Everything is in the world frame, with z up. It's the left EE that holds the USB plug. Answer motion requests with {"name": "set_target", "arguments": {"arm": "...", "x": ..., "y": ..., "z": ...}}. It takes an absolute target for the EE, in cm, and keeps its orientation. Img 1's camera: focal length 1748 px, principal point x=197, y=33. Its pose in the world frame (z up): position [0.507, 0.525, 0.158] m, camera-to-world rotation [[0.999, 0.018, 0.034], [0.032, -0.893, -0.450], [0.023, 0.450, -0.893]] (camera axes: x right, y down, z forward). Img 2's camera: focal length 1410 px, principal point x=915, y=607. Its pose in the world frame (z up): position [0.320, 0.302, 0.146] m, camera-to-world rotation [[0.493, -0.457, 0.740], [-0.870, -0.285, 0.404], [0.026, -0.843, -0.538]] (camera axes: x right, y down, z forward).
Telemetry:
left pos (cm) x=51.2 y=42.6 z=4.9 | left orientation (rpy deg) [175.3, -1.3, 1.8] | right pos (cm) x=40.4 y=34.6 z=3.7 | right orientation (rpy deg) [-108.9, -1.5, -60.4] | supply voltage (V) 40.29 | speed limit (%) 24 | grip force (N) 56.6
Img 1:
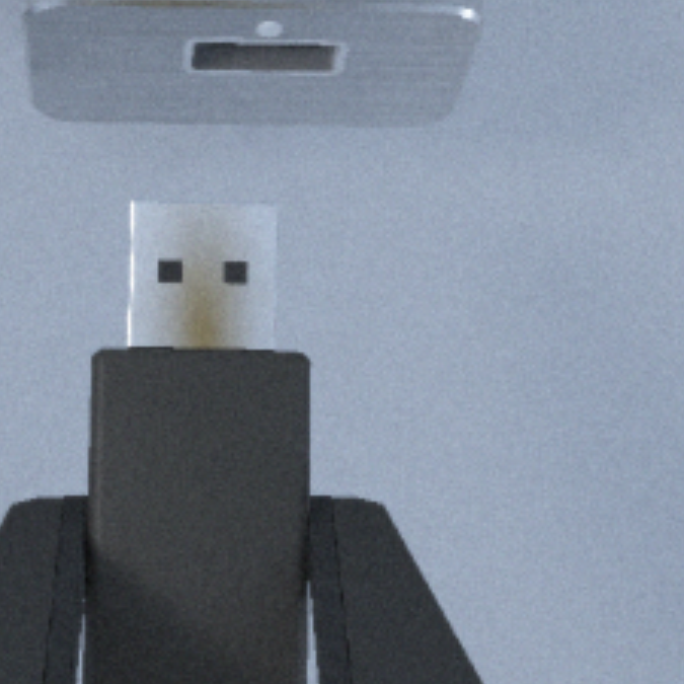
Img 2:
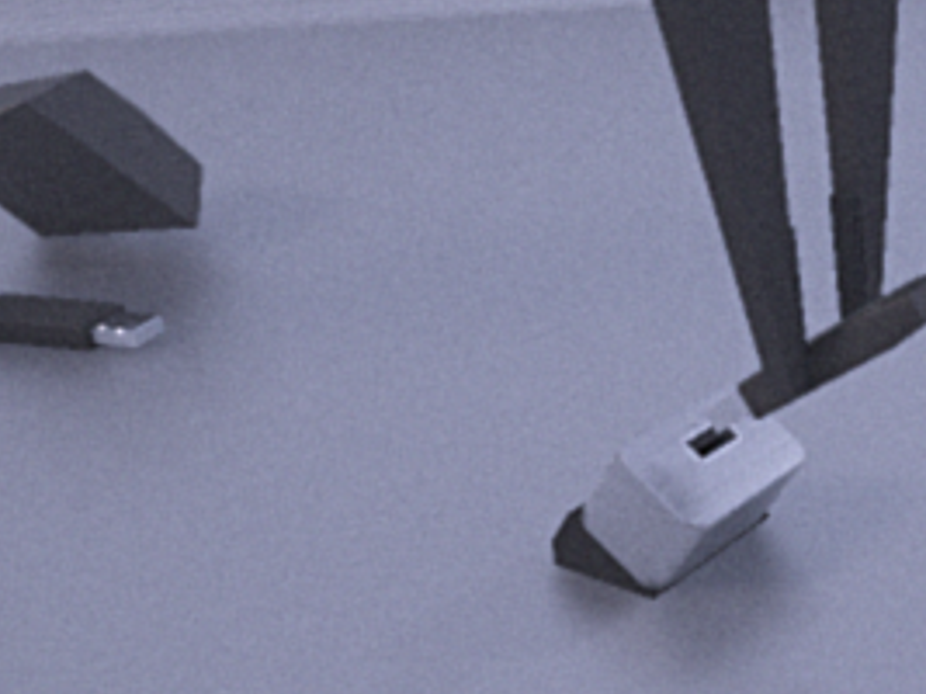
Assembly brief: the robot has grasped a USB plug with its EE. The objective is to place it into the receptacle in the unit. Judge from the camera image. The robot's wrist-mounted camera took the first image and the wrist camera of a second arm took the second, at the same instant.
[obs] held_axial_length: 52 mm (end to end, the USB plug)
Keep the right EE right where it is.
{"name": "set_target", "arguments": {"arm": "right", "x": 40.4, "y": 34.6, "z": 3.7}}
